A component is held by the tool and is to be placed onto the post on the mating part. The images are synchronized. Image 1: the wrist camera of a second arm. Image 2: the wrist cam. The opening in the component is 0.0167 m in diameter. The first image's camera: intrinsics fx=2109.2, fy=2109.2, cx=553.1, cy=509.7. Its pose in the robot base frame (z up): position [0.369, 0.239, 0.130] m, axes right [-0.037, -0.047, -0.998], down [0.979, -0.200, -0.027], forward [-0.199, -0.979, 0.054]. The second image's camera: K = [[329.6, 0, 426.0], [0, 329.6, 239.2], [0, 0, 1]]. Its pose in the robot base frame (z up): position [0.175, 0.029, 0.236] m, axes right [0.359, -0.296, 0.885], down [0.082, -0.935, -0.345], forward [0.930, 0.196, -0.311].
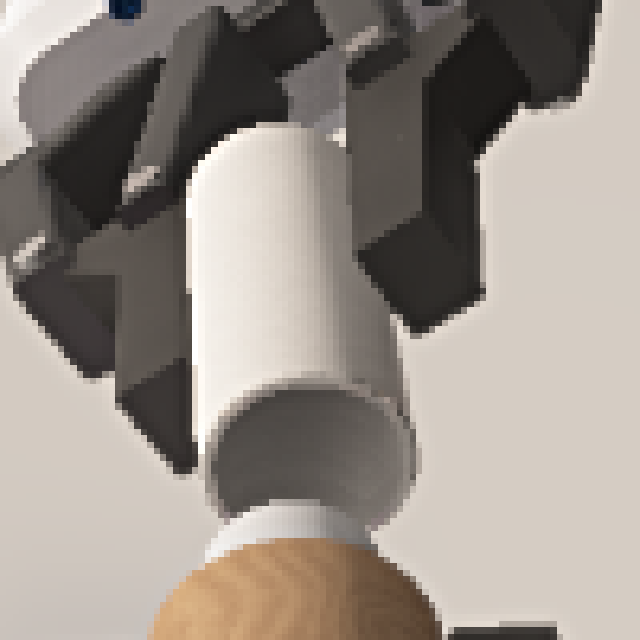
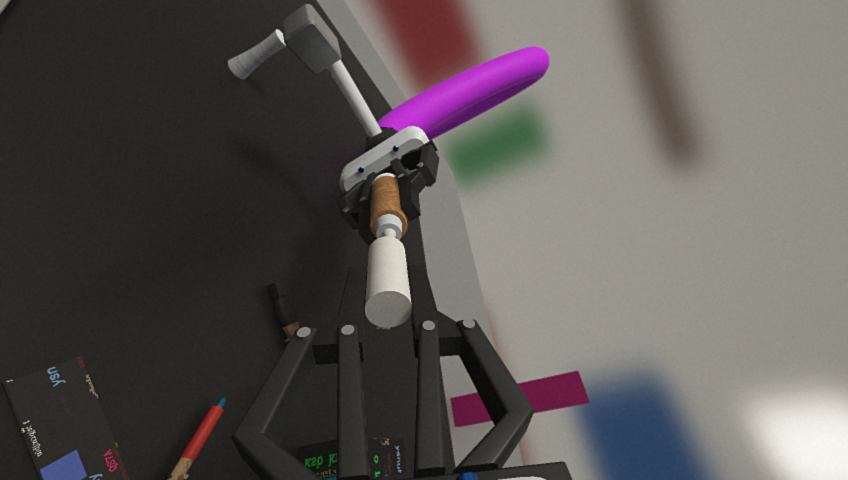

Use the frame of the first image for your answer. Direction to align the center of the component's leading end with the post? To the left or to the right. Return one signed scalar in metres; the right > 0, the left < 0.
-0.0019
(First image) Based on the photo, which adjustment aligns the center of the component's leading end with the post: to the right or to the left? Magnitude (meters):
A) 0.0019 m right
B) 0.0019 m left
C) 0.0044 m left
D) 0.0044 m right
B
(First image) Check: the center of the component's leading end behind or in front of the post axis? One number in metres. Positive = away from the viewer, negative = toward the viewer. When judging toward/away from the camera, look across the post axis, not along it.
0.0004
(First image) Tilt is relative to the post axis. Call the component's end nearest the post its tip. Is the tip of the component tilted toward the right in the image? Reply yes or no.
yes
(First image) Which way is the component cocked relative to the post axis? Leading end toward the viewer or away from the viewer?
Away
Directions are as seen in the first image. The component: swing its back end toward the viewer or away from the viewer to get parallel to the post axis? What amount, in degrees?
Away, 2°
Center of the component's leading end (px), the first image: (309, 466)
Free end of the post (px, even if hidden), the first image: (290, 528)
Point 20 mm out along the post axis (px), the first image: (283, 401)
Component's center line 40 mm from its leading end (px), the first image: (283, 238)
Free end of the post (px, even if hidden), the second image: (389, 240)
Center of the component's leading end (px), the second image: (386, 252)
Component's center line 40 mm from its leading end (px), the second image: (388, 299)
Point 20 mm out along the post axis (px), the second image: (390, 261)
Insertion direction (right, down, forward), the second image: [-0.12, -0.51, 0.85]
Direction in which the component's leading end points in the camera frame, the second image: [-0.12, -0.47, 0.88]
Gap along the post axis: 0.0096 m
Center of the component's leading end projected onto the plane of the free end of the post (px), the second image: (386, 242)
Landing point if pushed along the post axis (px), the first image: (313, 530)
